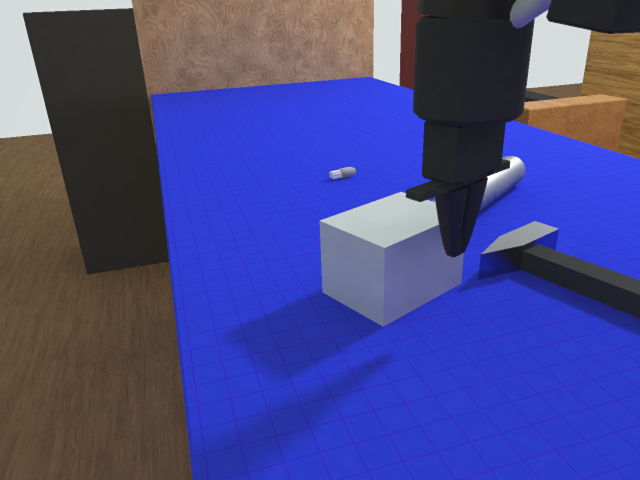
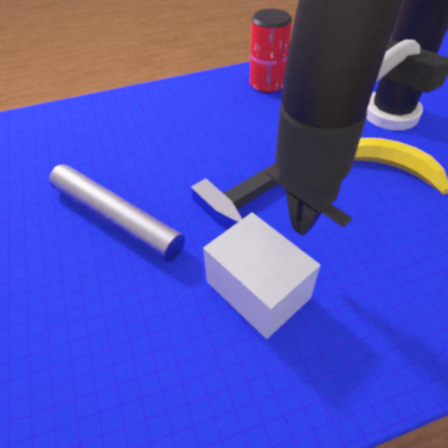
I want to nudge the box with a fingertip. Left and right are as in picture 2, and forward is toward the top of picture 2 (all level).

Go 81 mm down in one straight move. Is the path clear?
No.
